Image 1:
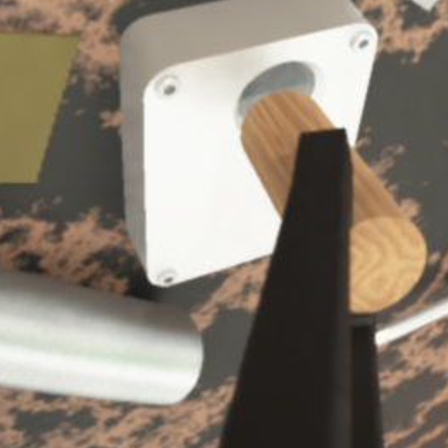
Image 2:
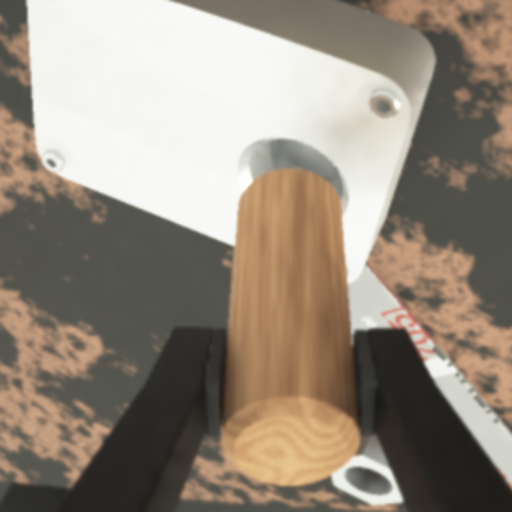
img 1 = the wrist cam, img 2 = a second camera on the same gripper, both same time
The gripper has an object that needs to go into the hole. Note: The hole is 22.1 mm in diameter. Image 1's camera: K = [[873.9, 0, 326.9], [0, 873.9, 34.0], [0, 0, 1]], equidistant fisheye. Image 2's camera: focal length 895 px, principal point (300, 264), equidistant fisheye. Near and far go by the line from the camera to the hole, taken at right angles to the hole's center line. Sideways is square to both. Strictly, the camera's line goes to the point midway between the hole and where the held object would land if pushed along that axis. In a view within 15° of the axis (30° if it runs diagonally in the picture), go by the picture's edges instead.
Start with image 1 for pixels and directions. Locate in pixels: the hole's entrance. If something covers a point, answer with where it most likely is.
(280, 100)

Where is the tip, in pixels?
(280, 127)

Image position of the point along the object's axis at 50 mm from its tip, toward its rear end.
(353, 237)

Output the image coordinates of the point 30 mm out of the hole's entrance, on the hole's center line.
(336, 184)

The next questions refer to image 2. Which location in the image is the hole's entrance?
(292, 185)

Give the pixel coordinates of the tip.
(289, 206)

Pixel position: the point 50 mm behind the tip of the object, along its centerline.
(290, 391)

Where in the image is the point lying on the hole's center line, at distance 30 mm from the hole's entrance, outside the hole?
(236, 282)

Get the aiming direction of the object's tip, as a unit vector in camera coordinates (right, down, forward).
[-0.01, -0.64, 0.77]

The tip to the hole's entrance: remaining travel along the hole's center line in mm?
11 mm

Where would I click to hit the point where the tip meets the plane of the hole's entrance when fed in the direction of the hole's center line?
(309, 171)

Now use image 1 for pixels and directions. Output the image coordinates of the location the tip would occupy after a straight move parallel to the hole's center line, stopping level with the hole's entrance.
(260, 97)

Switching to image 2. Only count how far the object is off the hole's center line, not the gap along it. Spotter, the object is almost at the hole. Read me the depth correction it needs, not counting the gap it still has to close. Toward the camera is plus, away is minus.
-6 mm

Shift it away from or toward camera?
Away

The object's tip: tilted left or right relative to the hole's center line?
left

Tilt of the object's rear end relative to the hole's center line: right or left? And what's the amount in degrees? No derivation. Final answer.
right, 17°

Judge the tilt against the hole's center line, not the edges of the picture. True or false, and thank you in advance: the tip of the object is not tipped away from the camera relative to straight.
False

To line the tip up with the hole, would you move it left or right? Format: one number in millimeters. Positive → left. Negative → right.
2

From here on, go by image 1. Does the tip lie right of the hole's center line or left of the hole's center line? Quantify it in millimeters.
left, 4 mm

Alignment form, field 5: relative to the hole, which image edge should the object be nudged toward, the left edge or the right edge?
Right edge

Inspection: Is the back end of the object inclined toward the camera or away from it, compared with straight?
The back end is inclined 22° toward the camera.

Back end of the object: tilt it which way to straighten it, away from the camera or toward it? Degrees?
Away from the camera, 22°
